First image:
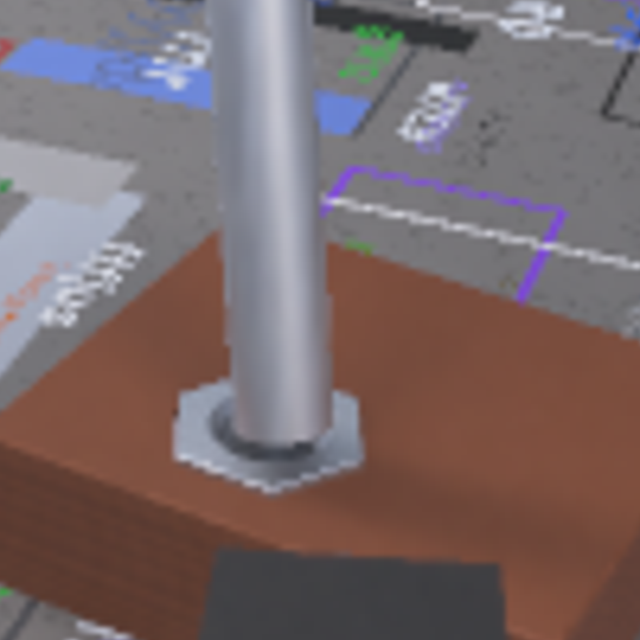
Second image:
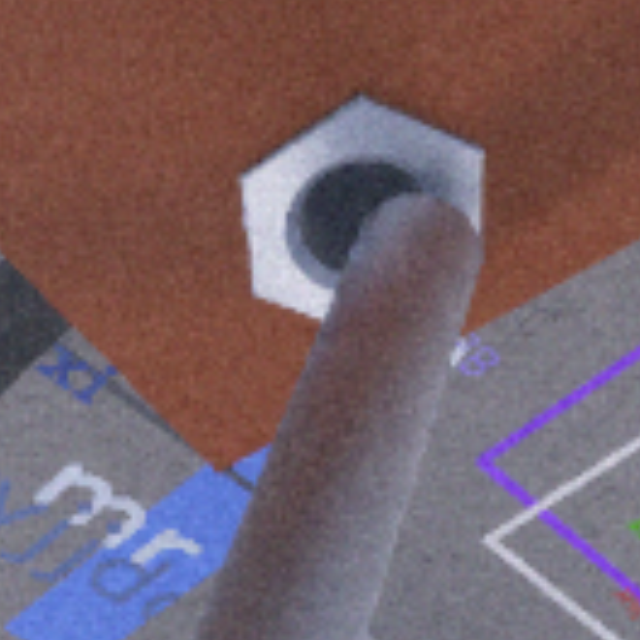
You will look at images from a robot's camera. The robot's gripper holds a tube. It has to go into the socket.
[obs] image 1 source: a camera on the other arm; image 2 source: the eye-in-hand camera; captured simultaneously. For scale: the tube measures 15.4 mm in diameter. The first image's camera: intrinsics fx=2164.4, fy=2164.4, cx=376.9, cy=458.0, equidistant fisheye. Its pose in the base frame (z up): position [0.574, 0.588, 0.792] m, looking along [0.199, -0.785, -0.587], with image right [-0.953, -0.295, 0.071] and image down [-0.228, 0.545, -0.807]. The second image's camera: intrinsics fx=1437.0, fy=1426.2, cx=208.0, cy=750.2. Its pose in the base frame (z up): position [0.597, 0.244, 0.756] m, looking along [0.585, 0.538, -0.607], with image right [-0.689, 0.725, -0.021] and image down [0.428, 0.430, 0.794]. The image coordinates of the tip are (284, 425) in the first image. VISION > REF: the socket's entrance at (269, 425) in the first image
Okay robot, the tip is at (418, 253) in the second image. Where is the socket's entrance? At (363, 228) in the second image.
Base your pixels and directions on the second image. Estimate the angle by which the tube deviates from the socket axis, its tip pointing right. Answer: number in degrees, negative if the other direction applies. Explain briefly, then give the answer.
Tip at (418, 253)
50 mm back along its center line: (320, 526)
If it were straight, that would be at (452, 542)
The difference has a component of 130.0 px left
At about 10.07 px/mm, that's 130.0 / 10.07 = 12.9 mm
Its tail end leans asin(12.9 / 50) = 15° that way, so its tip points right
Answer: 15

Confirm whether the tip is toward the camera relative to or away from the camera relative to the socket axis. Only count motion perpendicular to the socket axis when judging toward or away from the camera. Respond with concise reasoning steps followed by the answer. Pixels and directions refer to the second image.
The second image: tip at (418, 253), socket at (363, 228)
The first image: tip at (284, 425), socket at (269, 425)
Let g be the gap along the axis, d the offset away from the second image's camera, and s the offset to the right in the second image
s ≈ 6.3 mm
In the second image it looks 3.6 mm out along the axis: 0.54 g + 0.84 d - 0.03 s = 3.6
In the first image it looks 0.1 mm out along the axis: 0.82 g - 0.34 d - 0.46 s = 0.1
Solving: g = 4.4 mm, d = 1.7 mm
Answer: away

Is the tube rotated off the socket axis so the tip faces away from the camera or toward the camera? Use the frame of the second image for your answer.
away

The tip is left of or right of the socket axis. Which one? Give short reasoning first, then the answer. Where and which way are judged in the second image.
Tip at (418, 253), socket at (363, 228)
Gap along the axis ≈ 4.4 mm
Pushed straight in, it lands at (416, 232)
Its miss has a component of 51.7 px right
Scale that way ≈ 8.26 px/mm
Offset = 51.7 / 8.26 = 6.3 mm
Answer: right
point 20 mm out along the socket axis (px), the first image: (275, 317)
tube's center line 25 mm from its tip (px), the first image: (274, 269)
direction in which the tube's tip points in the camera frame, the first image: [0.04, 0.92, 0.38]
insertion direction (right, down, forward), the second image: [0.02, -0.79, 0.61]
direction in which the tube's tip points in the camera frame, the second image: [0.28, -0.76, 0.59]
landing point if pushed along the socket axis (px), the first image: (283, 448)
